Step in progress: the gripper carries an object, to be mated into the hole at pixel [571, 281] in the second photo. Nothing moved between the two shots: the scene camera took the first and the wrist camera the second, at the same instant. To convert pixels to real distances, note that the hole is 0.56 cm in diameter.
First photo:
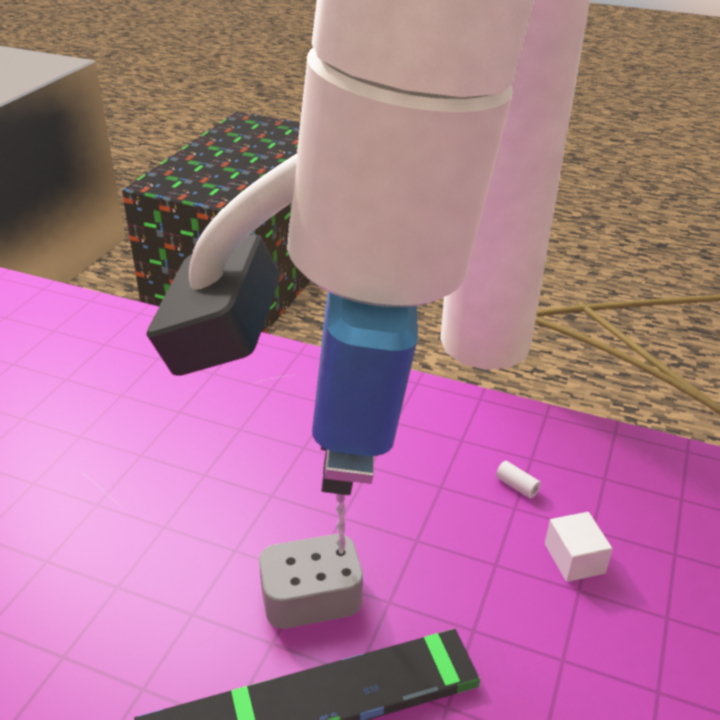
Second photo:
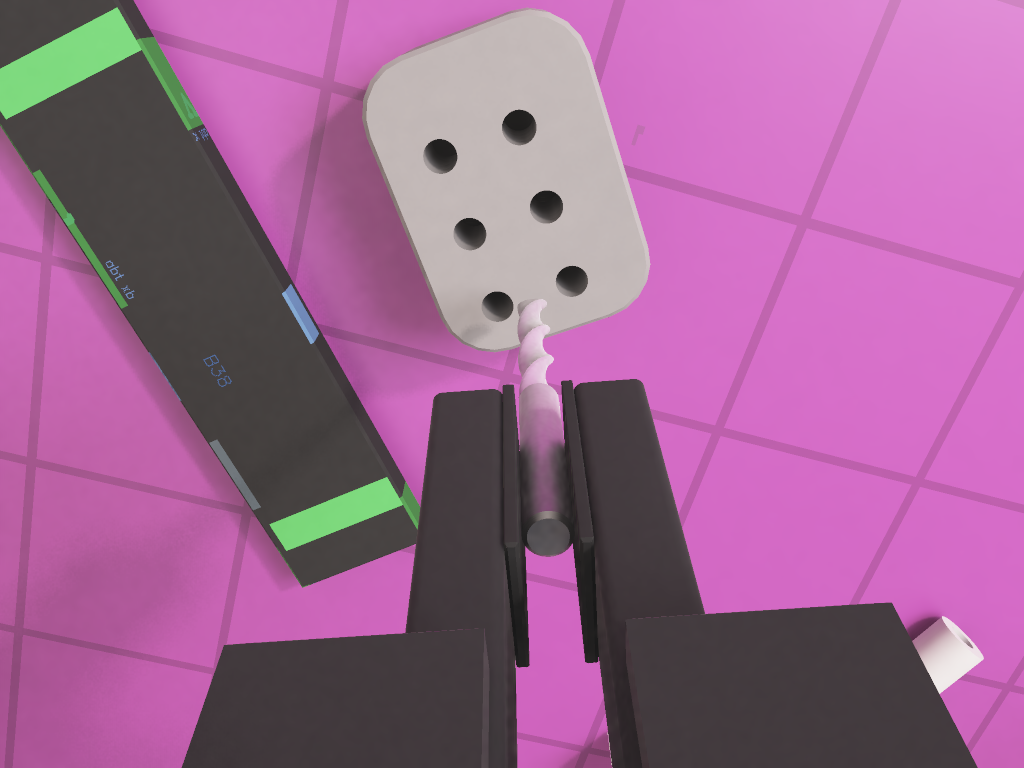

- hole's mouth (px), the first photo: (340, 552)
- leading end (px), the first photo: (341, 550)
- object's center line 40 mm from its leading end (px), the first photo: (340, 496)
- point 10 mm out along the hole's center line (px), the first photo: (340, 539)
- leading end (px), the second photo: (532, 305)
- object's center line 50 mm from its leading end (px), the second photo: (541, 443)
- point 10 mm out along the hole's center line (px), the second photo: (575, 299)
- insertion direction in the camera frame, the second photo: [0.00, -0.40, 0.92]
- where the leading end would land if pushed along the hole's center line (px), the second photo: (530, 287)
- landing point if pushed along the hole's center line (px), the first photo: (341, 562)
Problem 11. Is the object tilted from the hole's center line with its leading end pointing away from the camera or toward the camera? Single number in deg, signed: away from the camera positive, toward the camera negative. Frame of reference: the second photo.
1
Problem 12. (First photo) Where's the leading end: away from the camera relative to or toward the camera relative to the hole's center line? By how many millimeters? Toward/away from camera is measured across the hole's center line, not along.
toward, 7.1 mm
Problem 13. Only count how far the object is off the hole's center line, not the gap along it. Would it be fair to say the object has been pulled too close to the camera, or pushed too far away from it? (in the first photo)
pulled
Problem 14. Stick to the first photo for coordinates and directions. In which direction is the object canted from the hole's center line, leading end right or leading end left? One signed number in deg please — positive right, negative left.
1
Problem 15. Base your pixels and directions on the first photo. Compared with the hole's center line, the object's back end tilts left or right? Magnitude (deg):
left, 1°
